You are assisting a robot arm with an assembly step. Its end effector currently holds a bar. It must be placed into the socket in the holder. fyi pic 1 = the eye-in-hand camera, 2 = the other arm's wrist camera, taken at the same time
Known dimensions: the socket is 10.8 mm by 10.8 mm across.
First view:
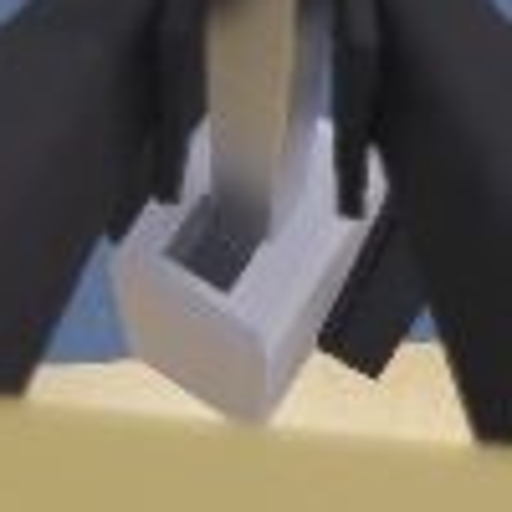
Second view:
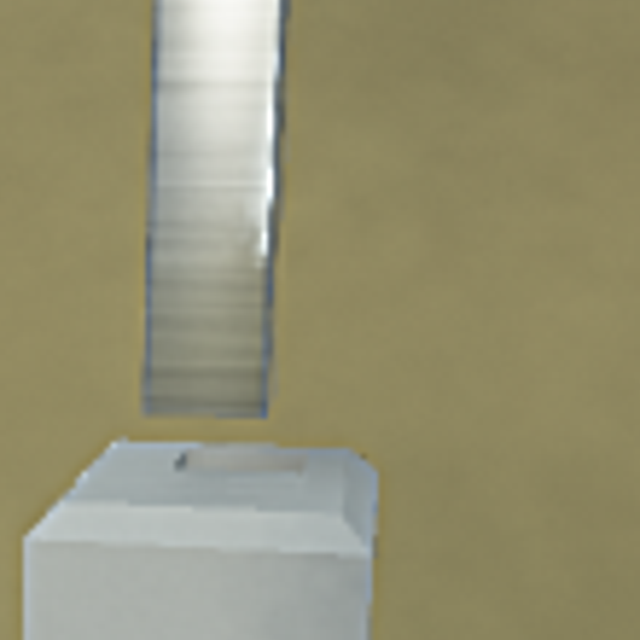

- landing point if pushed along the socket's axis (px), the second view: (206, 473)
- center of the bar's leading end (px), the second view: (209, 407)
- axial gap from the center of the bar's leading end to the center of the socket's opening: 5.4 mm
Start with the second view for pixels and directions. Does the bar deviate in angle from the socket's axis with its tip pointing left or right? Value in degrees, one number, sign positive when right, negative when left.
0
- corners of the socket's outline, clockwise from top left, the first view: (203, 191), (269, 232), (227, 296), (161, 254)
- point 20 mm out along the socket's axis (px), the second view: (254, 217)
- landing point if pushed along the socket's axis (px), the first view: (258, 208)
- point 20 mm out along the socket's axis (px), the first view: (214, 199)
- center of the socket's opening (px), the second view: (243, 459)
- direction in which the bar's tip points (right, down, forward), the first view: [0.09, 0.45, 0.89]
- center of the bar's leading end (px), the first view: (259, 196)
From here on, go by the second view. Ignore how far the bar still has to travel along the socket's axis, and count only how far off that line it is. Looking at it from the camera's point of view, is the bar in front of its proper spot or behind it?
front
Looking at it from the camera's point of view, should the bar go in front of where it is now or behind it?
behind
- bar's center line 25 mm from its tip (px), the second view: (221, 82)
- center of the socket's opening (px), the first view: (215, 243)
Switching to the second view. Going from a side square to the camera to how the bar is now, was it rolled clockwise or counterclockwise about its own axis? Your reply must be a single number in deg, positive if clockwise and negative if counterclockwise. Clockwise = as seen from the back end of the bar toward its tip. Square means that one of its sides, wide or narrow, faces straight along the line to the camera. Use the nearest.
5
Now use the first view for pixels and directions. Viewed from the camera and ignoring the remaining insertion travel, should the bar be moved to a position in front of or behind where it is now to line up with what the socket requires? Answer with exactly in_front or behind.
in_front
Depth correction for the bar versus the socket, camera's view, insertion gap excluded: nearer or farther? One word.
nearer
